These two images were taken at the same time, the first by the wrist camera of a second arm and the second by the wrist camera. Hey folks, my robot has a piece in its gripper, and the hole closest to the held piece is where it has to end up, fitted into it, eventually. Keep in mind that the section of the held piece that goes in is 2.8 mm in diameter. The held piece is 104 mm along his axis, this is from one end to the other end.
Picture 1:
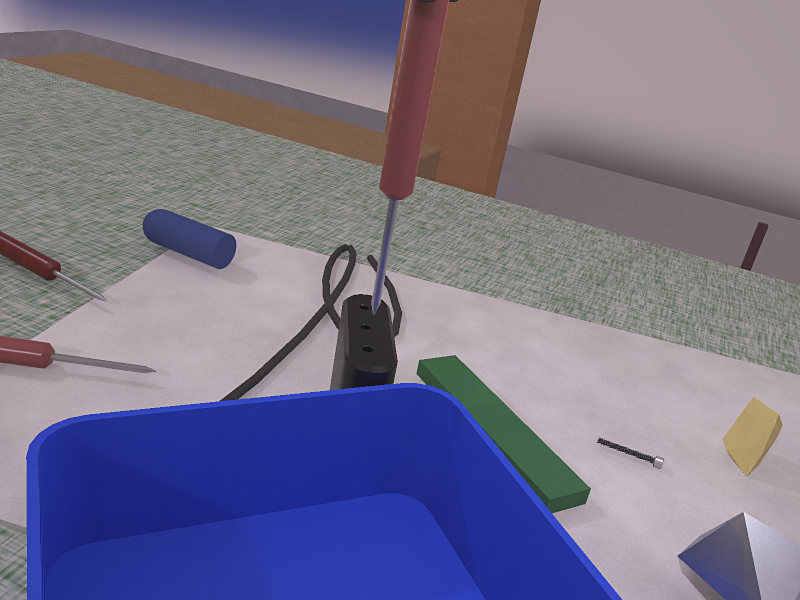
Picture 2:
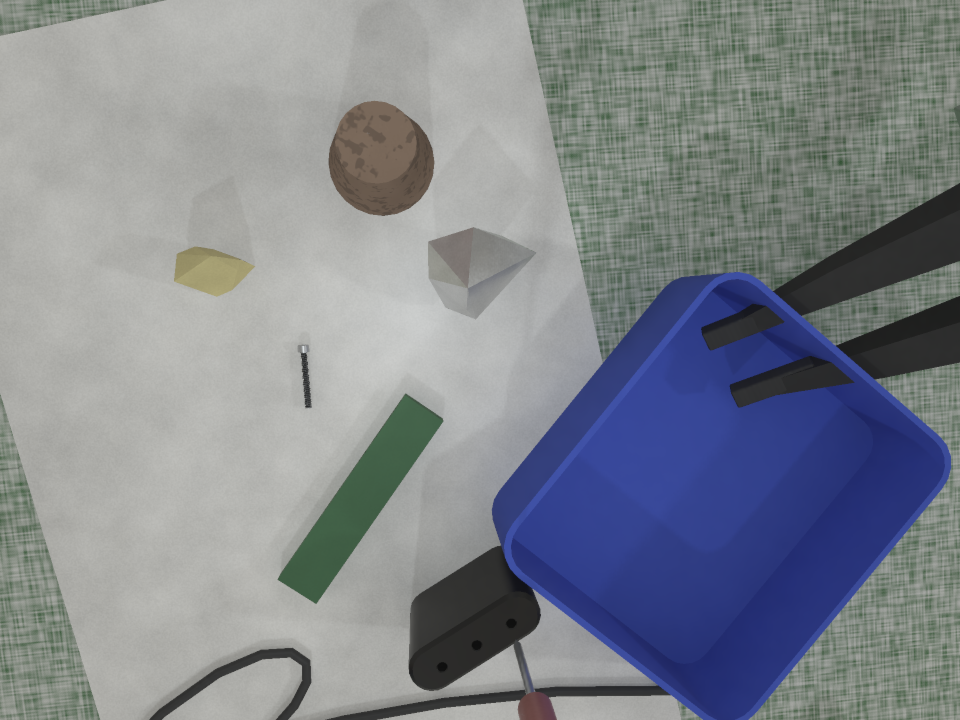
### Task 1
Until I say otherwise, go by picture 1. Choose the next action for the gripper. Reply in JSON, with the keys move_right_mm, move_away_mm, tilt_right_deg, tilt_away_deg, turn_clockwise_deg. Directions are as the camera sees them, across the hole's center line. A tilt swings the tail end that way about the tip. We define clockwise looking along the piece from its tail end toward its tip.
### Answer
{"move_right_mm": 0.0, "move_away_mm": 0.0, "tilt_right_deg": 0, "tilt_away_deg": 0, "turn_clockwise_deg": 0}
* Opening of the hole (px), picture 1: (367, 348)
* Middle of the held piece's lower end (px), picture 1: (373, 314)
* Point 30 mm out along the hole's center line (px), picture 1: (382, 263)
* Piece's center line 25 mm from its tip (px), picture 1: (386, 241)
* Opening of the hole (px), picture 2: (511, 623)
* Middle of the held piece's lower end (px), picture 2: (515, 640)
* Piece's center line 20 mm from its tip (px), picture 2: (524, 670)
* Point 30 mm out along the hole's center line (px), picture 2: (523, 666)
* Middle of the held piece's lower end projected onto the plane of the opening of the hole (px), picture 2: (511, 623)
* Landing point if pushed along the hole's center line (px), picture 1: (367, 348)
